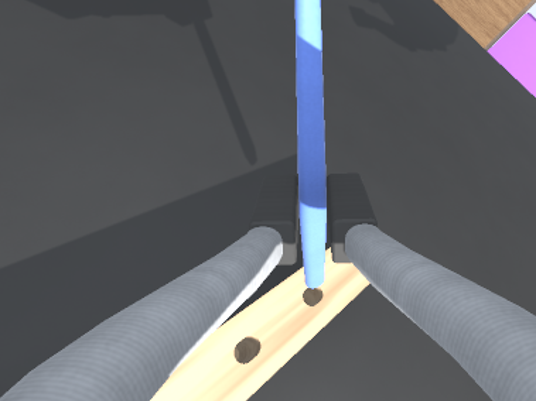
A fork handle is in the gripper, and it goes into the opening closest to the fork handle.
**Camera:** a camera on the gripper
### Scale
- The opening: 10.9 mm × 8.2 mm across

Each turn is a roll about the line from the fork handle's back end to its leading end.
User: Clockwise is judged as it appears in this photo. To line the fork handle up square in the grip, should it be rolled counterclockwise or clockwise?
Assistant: Clockwise
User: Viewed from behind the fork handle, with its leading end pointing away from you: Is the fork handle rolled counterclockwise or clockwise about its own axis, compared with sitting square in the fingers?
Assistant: Counterclockwise
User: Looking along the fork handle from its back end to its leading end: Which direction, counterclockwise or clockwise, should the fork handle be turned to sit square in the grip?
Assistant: Clockwise
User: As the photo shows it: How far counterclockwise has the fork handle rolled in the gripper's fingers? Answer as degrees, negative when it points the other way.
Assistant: 19
